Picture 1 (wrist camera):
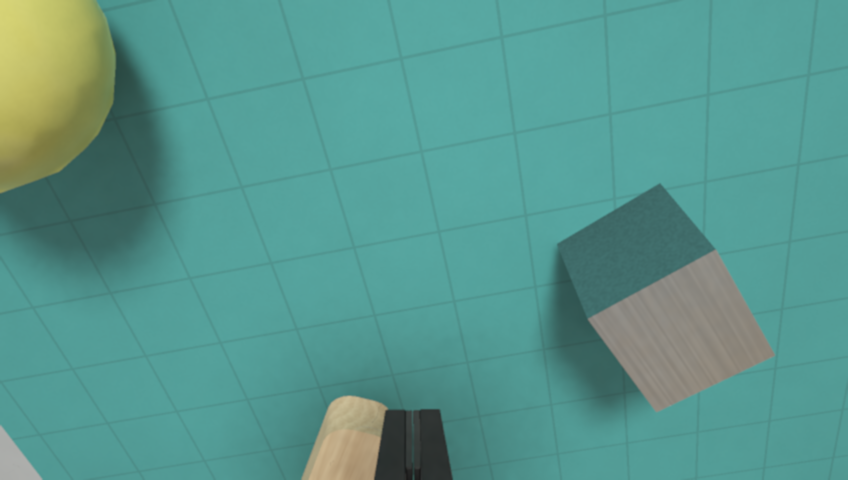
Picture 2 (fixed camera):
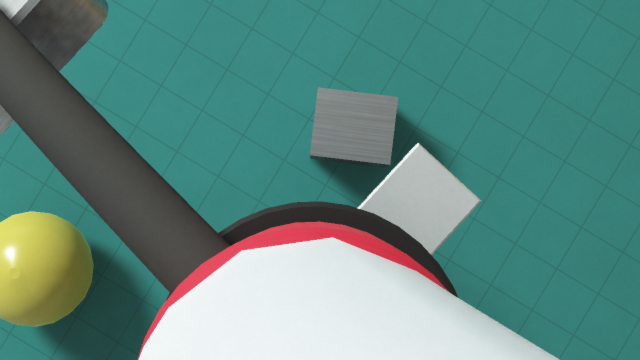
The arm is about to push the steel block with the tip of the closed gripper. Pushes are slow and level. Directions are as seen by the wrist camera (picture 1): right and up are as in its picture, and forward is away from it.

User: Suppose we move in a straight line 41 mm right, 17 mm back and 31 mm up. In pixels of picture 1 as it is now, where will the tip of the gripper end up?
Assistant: [607, 302]

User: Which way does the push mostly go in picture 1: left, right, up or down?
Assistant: right

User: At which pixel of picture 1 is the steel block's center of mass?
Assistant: [658, 295]

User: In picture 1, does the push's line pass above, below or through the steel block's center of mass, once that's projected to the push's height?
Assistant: Above it

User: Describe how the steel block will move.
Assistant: It slides, and turns clockwise by about 25° (seen from above).

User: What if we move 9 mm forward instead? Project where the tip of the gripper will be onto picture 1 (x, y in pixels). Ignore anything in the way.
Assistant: [413, 415]
